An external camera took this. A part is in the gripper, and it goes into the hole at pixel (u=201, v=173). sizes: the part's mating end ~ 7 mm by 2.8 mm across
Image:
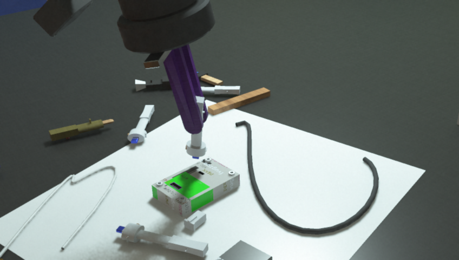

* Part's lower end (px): (195, 157)
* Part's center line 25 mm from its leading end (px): (196, 141)
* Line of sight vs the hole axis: 57°
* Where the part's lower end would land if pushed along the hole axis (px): (196, 164)
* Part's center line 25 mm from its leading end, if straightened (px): (194, 135)

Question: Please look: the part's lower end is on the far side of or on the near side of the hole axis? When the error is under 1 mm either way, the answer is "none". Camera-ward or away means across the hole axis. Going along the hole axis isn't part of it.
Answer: Far side

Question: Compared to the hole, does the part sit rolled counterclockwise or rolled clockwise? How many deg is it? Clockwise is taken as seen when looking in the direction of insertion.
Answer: Unclear from this view: somewhere between 14° counterclockwise and 73° counterclockwise. A closer look or another angle would help.

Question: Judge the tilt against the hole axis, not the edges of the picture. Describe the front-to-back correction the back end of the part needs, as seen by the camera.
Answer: Leaning away from the camera

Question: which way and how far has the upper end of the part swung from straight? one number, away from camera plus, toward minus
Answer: -20°

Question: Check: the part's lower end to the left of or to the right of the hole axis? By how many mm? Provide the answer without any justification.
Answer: 4.6 mm left

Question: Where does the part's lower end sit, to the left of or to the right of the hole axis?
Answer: Left

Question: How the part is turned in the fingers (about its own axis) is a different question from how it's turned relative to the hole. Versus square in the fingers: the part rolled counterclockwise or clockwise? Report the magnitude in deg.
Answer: Can't tell exactly from this view: probably between 35° clockwise and 24° counterclockwise. A closer look or another angle would help.

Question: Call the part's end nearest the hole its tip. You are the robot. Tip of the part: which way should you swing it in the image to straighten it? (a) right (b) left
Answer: a
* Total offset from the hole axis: 16.4 mm
